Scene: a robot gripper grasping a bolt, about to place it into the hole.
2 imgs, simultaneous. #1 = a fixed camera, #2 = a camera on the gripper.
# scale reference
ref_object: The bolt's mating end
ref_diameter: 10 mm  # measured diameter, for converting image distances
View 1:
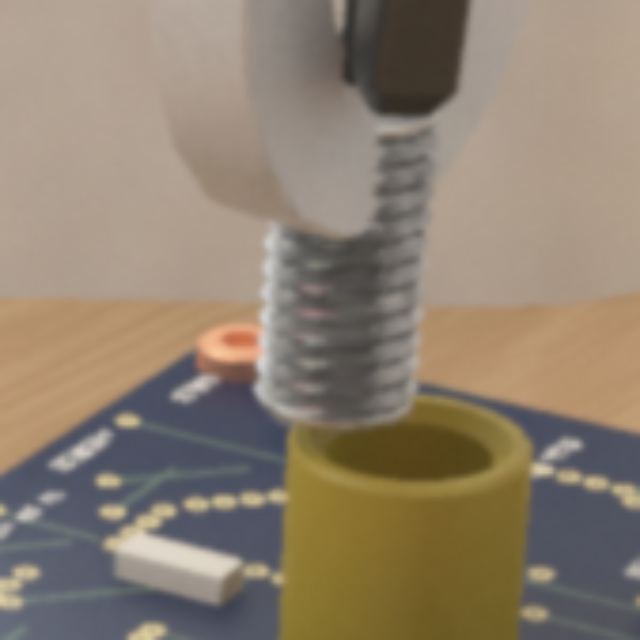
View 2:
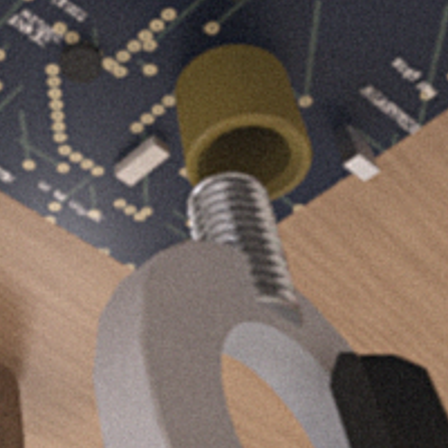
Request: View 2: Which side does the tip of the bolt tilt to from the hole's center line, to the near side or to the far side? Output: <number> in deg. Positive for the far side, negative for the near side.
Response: 1
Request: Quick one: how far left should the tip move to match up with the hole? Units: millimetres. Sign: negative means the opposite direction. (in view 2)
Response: -3.5
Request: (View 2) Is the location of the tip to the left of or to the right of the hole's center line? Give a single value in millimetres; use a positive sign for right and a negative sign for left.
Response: -3.5
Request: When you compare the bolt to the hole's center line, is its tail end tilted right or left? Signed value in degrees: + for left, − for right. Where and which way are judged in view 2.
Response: -1
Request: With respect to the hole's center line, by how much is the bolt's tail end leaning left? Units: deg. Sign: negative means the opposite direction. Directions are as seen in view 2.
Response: -1
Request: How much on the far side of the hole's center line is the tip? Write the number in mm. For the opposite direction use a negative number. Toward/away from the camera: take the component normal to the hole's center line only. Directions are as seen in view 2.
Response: 3.5
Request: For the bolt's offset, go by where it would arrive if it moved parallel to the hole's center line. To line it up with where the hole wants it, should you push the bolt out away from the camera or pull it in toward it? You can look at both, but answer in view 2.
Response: Pull in
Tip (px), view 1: (335, 400)
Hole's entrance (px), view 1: (410, 439)
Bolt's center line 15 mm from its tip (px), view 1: (353, 171)
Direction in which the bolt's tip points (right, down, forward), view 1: [-0.05, 0.89, 0.46]
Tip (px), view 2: (227, 199)
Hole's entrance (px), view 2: (249, 164)
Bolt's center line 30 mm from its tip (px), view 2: (277, 420)
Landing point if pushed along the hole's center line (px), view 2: (225, 189)
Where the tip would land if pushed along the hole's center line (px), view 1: (333, 427)
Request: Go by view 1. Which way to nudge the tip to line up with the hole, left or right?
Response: Right
